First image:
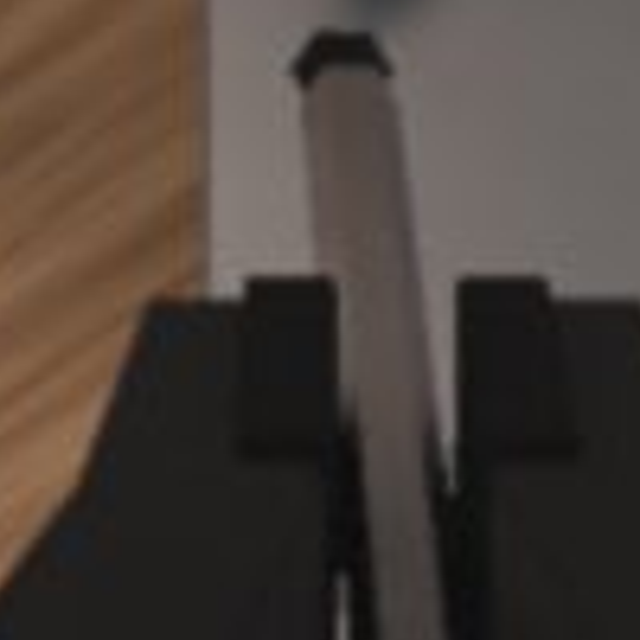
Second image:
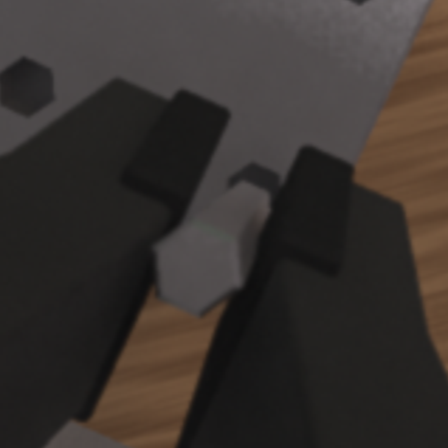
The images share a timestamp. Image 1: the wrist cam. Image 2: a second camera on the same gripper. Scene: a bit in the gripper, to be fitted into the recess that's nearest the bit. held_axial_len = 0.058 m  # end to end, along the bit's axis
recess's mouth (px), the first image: (341, 71)
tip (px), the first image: (348, 97)
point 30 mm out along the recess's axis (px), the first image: (343, 350)
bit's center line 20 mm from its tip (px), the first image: (371, 312)
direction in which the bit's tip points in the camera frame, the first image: [-0.06, -0.58, 0.81]
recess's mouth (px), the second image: (254, 192)
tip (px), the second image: (245, 208)
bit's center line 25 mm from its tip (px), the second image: (230, 227)
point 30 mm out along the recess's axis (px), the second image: (243, 251)
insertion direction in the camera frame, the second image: [-0.09, 0.02, 1.00]
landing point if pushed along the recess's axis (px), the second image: (247, 200)
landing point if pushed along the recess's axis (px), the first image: (347, 55)
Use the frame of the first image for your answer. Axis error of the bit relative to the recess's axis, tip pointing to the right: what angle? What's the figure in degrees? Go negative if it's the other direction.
-3
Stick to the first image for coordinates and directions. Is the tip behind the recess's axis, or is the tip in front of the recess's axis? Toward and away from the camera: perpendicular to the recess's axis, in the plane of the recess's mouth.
in front
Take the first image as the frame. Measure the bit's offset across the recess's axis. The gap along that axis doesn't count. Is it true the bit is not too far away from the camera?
Yes
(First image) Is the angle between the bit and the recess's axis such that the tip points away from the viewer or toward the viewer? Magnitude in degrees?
6° toward
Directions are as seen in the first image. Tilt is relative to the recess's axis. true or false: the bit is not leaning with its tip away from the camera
true
